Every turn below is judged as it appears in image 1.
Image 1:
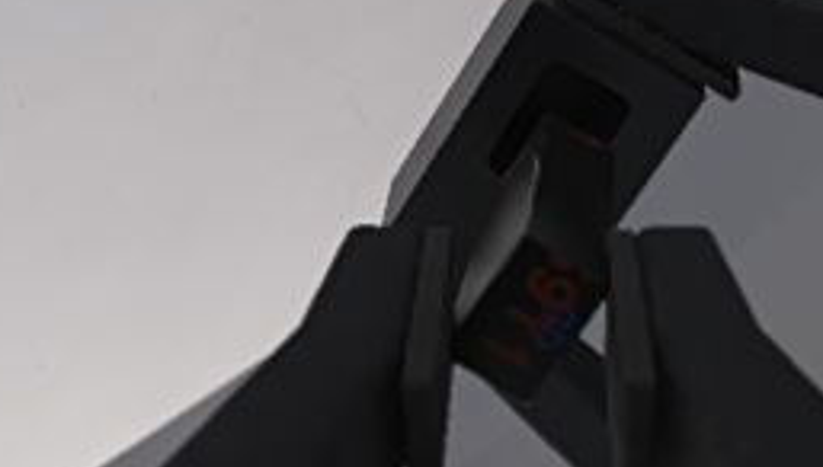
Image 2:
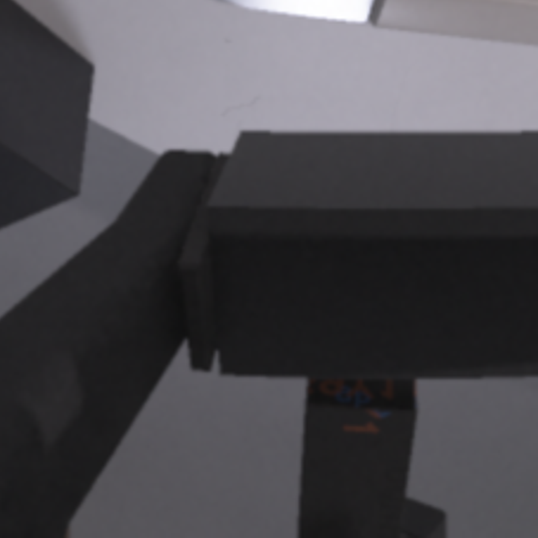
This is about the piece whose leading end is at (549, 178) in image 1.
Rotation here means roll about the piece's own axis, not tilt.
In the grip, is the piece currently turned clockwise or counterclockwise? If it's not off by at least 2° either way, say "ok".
Clockwise
